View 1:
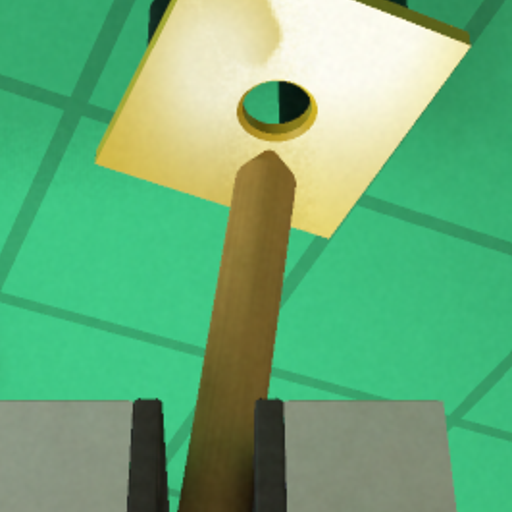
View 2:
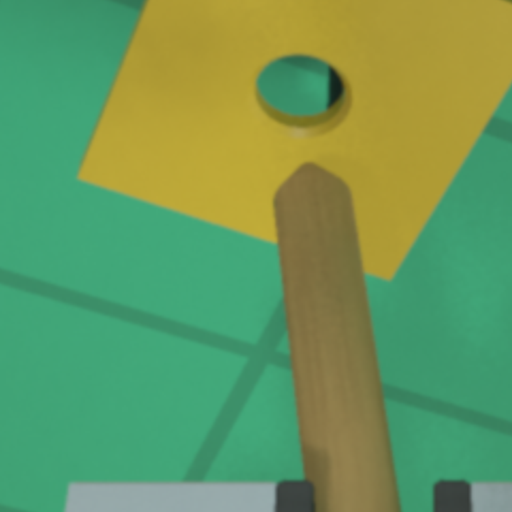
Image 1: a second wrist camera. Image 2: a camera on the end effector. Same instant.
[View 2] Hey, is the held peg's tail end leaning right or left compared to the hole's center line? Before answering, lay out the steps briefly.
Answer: Leading end at (308,170)
20 mm back along its center line: (336,375)
If it were straight, that would be at (297,377)
The difference has a component of 38.8 px right
At about 15.79 px/mm, that's 38.8 / 15.79 = 2.5 mm
Its tail end leans asin(2.5 / 20) = 7° that way, so its leading end points left
Answer: Right

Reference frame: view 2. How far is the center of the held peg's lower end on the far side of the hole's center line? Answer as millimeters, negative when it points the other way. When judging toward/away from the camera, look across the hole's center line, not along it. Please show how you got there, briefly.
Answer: View 2: leading end at (308,170), hole at (299,96)
View 1: leading end at (269,156), hole at (277,111)
Let g be the gap along the axis, d the offset away from view 2's camera, and s the offset to the right in view 2
s ≈ 0.9 mm
In view 2 it looks 5.1 mm out along the axis: 0.62 g + 0.79 d = 5.1
In view 1 it looks 3.9 mm out along the axis: 0.66 g - 0.74 d - 0.1 s = 3.9
Solving: g = 7.1 mm, d = 0.9 mm
Answer: +0.9

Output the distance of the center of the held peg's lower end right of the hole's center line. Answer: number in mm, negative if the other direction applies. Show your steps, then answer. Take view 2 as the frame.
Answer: Leading end at (308,170), hole at (299,96)
Gap along the axis ≈ 7.1 mm
Pushed straight in, it lands at (311,107)
Its miss has a component of 12.8 px right
Scale that way ≈ 13.71 px/mm
Offset = 12.8 / 13.71 = 0.9 mm
Answer: +0.9
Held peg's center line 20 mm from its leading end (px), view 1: (243,324)
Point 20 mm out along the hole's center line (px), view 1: (281,269)
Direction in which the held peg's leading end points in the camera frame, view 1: [0.12, -0.80, 0.59]
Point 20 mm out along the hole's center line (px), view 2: (287,288)
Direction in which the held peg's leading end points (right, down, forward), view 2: [-0.12, -0.76, 0.64]
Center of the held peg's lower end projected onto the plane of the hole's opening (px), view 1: (268,103)
